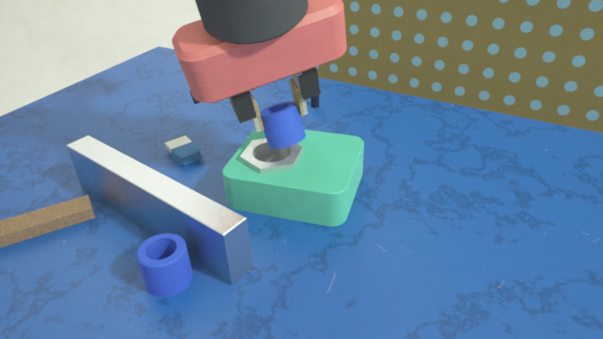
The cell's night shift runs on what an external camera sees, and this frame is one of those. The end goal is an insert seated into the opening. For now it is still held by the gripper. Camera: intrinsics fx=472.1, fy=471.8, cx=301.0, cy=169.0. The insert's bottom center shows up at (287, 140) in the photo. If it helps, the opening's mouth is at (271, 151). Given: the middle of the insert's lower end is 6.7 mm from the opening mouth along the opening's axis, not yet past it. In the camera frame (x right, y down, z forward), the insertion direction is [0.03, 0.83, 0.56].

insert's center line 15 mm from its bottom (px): (281, 123)
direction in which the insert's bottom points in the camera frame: [0.28, 0.88, 0.37]
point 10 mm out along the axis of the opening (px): (270, 140)
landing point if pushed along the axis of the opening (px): (287, 147)
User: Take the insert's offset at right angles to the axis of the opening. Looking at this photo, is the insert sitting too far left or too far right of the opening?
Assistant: It's sitting too far right.
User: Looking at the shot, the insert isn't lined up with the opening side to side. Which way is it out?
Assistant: Right
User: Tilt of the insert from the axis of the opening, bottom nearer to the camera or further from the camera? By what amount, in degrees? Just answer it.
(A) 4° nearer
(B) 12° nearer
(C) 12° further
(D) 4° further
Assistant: B
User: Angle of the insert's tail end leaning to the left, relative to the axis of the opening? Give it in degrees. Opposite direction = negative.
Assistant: +14
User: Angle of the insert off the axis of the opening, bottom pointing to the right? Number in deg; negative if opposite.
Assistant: +14
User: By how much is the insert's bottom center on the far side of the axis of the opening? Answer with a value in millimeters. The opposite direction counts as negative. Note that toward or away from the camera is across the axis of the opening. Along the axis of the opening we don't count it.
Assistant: +4
